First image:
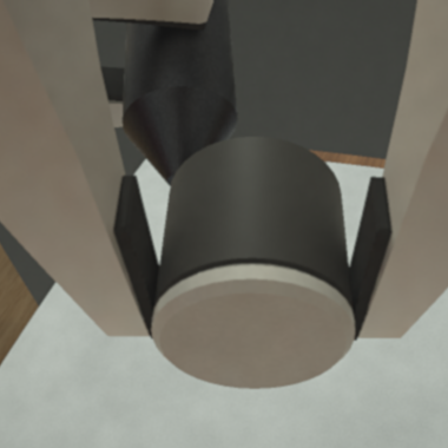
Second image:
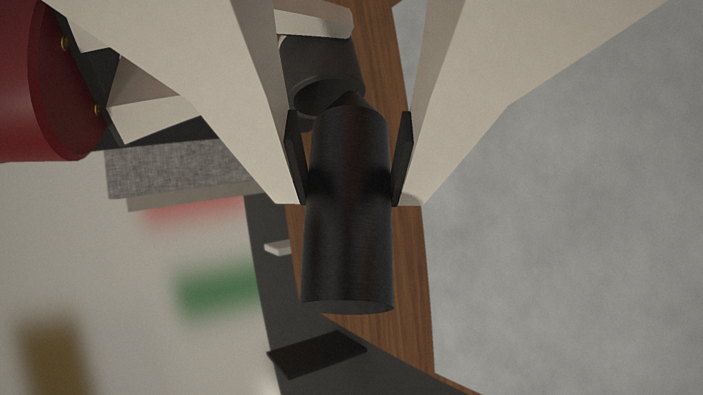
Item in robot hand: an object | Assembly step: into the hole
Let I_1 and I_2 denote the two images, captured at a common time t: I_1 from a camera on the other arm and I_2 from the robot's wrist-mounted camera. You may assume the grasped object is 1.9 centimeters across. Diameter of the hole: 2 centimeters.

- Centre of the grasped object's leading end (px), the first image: (181, 181)
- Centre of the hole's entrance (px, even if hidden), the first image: (255, 200)
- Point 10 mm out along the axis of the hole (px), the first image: (256, 153)
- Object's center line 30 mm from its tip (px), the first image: (178, 43)
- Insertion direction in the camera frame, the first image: [-0.01, 0.86, -0.52]
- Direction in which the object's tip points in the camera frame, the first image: [0.09, 0.95, -0.29]
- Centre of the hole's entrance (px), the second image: (325, 98)
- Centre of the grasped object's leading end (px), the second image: (351, 96)
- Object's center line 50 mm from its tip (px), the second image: (347, 283)
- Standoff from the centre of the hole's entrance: 7 mm
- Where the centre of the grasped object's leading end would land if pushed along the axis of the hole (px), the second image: (346, 75)
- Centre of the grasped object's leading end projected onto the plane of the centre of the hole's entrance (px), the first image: (177, 214)

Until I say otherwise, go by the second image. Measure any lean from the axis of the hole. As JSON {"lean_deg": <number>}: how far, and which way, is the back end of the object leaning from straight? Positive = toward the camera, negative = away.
{"lean_deg": 10.3}

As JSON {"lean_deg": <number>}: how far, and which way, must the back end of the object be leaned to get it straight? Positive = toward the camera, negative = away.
{"lean_deg": -10.3}

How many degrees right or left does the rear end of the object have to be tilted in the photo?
11.1° right.

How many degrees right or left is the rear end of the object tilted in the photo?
11.1° left.

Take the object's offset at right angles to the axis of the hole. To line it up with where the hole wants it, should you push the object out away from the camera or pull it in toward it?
Push out

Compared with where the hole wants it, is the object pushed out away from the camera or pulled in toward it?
Pulled in

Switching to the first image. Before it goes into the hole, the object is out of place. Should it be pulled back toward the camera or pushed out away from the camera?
Pulled back
